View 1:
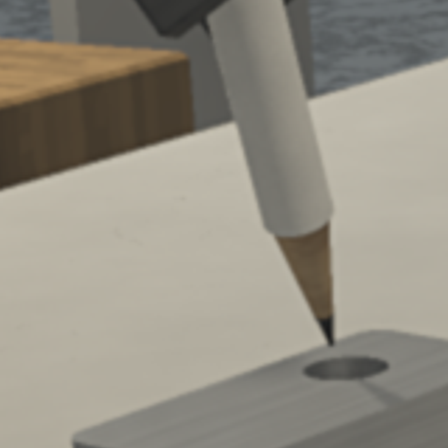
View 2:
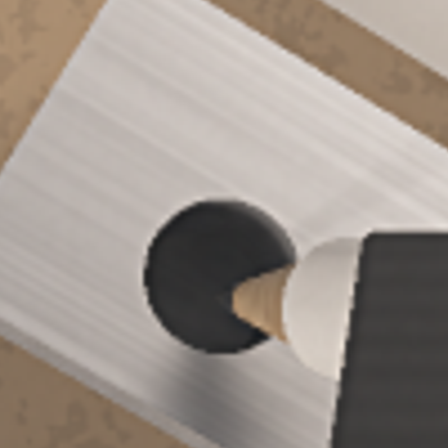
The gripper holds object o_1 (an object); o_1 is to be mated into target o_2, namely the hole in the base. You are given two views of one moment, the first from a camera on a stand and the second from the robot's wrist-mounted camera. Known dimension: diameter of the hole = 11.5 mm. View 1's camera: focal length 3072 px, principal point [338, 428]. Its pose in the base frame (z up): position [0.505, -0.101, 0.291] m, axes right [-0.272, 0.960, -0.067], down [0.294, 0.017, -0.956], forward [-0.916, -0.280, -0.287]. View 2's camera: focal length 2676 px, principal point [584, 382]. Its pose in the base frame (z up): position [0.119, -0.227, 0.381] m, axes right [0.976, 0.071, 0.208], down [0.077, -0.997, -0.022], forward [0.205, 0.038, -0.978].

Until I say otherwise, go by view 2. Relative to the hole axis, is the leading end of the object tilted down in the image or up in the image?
Up

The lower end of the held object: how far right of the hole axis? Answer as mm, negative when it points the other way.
0

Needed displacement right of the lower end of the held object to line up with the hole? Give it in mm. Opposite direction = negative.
0

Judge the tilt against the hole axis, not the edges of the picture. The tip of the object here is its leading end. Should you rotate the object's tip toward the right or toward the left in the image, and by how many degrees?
Toward the right, 19.9°

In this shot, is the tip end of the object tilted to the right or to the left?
It's tilted to the left.

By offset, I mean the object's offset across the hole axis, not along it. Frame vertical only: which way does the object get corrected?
Toward the top

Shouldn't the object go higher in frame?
Yes
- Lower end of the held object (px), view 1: [331, 344]
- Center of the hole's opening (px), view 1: [346, 368]
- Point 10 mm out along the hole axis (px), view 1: [341, 294]
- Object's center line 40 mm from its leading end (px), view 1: [263, 80]
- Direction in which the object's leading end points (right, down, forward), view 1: [0.21, 0.79, 0.57]
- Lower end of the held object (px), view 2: [221, 298]
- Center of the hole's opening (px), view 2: [222, 276]
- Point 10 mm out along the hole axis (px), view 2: [233, 267]
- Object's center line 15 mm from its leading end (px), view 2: [313, 306]
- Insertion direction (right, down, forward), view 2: [-0.21, 0.02, 0.98]
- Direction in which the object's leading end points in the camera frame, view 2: [-0.53, -0.06, 0.85]
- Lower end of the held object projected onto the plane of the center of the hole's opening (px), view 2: [218, 300]
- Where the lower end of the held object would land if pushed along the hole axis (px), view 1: [333, 367]
